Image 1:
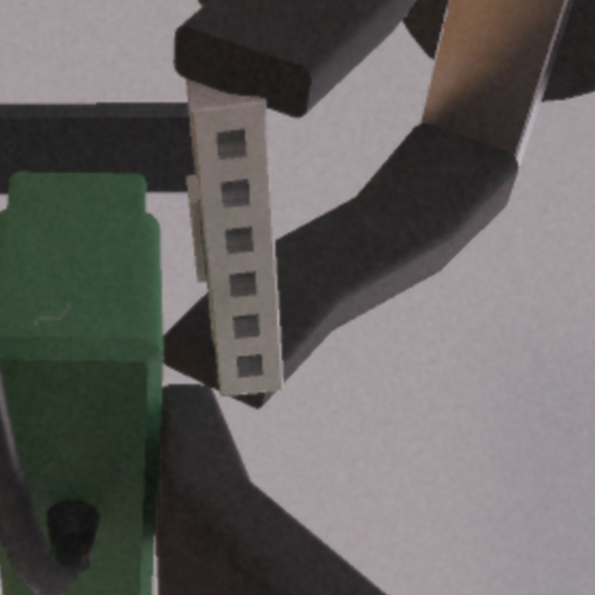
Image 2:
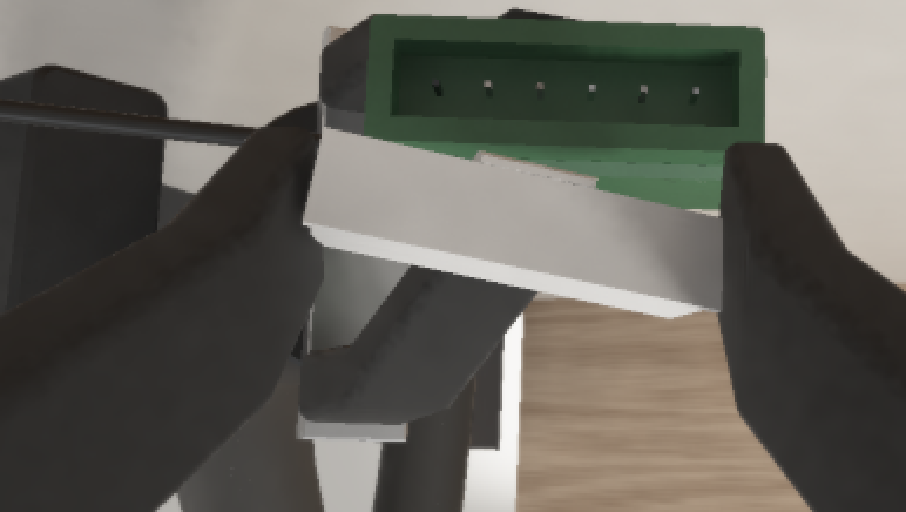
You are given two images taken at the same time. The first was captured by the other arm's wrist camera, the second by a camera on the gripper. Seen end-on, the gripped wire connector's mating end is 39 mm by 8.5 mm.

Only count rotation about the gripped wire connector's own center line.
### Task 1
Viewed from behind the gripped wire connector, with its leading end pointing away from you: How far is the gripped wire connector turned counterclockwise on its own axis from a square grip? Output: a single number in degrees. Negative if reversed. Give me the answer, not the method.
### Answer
-9
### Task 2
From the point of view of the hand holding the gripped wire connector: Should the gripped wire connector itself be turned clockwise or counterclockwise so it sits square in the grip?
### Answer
counterclockwise
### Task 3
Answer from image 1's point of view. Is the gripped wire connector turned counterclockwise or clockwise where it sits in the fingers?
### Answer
counterclockwise
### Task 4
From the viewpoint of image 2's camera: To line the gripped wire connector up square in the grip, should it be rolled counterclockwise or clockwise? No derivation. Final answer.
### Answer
counterclockwise
